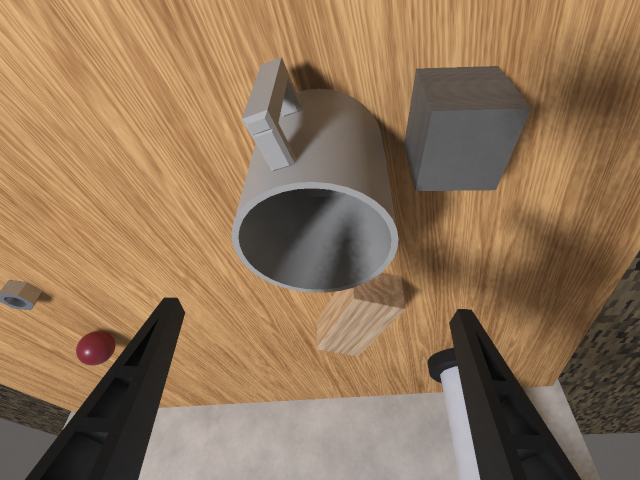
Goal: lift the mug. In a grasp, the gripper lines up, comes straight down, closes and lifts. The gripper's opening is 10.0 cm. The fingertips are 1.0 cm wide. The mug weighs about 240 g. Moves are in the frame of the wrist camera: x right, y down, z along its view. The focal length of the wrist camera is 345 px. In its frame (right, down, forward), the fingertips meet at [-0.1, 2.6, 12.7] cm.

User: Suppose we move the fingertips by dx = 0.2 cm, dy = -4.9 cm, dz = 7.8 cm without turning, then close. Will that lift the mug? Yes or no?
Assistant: Yes
